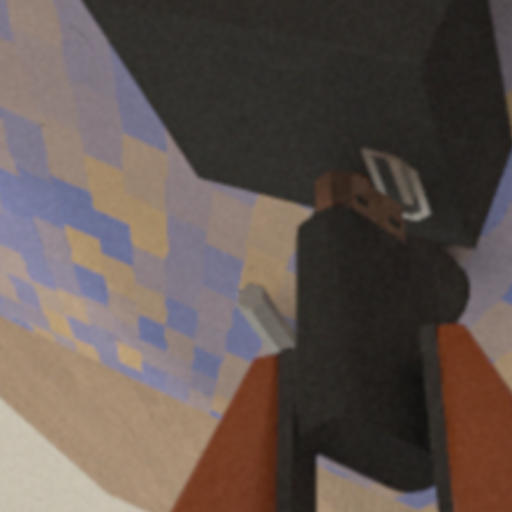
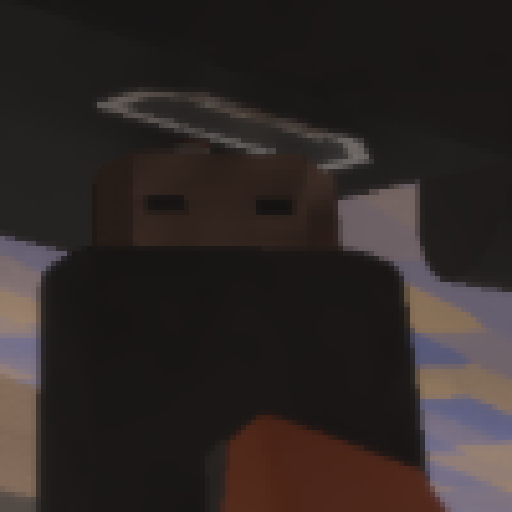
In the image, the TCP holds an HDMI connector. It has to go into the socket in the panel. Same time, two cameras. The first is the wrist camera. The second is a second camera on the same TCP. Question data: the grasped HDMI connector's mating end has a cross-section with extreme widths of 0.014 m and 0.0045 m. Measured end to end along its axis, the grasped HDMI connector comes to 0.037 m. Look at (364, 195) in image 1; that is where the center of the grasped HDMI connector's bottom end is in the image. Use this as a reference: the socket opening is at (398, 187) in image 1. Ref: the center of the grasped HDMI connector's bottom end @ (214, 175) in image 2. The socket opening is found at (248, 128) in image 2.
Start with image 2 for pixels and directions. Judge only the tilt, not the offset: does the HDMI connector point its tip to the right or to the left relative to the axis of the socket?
left
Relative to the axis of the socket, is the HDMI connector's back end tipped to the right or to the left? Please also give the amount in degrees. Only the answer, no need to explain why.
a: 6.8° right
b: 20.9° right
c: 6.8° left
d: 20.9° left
a
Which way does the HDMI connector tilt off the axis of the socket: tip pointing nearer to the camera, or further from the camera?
further
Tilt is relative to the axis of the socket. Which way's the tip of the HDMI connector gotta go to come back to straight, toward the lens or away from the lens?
Toward
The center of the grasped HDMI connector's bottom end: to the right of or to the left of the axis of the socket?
left
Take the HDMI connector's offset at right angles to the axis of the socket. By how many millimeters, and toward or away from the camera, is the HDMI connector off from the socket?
4.3 mm away from the camera.
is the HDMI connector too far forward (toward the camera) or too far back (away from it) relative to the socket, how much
too far back, 4.3 mm
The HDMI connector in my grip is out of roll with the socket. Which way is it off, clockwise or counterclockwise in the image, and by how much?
Counterclockwise, by 33.4°.
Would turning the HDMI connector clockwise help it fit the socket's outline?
Yes.
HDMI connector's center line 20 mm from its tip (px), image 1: (371, 321)
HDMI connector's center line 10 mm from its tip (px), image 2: (221, 309)
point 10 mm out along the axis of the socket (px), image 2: (231, 301)
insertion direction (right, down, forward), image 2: [0.11, -0.94, 0.32]
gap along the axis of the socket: 1.8 mm
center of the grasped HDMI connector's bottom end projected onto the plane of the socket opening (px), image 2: (217, 146)
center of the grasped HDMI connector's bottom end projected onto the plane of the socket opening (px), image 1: (369, 184)
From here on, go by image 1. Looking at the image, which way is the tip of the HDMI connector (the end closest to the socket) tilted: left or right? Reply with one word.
left
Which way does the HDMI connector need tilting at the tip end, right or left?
Right
